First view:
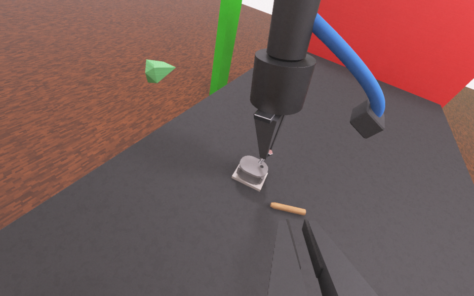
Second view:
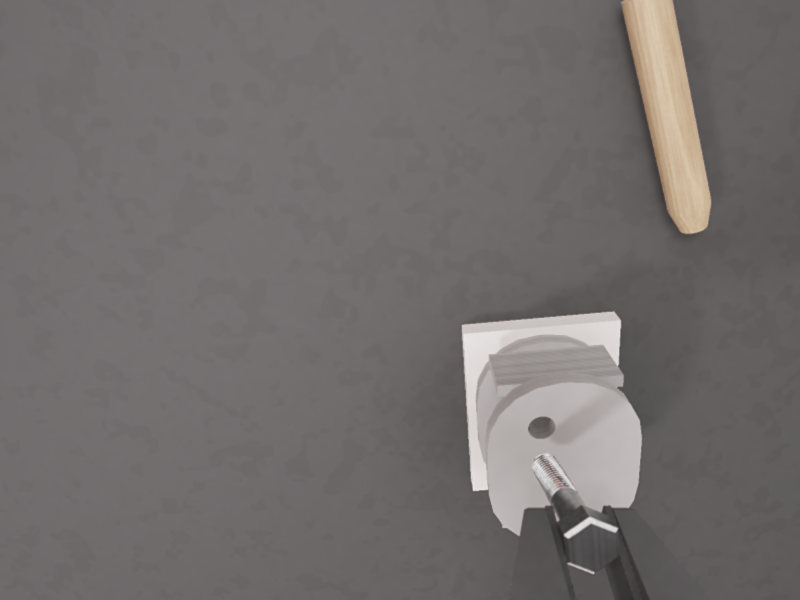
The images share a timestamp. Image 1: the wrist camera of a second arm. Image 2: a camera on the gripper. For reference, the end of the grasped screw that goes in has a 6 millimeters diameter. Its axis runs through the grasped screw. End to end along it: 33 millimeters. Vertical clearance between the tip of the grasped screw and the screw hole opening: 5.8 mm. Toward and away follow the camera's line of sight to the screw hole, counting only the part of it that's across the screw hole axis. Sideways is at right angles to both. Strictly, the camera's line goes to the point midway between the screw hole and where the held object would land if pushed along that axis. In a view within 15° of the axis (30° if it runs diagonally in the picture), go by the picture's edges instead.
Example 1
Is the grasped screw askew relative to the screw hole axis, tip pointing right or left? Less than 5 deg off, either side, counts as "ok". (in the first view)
Left

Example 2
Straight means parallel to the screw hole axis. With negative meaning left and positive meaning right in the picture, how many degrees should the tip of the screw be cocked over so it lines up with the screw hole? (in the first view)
14°

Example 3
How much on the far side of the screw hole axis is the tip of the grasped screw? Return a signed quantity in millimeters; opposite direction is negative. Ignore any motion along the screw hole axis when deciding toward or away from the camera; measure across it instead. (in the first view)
0.8

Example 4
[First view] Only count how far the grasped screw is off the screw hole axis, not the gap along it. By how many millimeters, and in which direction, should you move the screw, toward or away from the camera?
0.8 mm toward the camera

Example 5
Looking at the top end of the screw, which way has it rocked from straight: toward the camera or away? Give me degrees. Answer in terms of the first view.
Toward the camera, 3°

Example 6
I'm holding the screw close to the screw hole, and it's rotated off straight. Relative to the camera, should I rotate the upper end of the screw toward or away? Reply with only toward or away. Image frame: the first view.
away

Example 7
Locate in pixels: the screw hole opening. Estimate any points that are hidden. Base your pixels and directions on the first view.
(261, 166)

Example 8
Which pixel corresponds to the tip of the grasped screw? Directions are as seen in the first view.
(259, 162)

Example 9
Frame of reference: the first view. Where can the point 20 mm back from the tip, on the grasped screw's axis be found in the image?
(265, 156)

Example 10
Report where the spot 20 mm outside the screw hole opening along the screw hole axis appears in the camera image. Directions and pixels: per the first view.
(265, 158)

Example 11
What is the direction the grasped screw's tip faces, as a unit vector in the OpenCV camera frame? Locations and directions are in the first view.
[-0.39, 0.55, 0.74]

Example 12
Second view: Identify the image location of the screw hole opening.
(541, 427)

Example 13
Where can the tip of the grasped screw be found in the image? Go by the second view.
(544, 464)

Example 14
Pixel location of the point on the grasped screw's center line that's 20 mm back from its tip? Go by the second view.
(571, 510)

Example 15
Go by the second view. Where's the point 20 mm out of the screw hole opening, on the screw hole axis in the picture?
(563, 487)

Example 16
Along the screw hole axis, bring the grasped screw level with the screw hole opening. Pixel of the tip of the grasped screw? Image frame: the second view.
(539, 448)

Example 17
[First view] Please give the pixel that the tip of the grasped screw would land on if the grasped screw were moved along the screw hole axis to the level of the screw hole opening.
(258, 164)
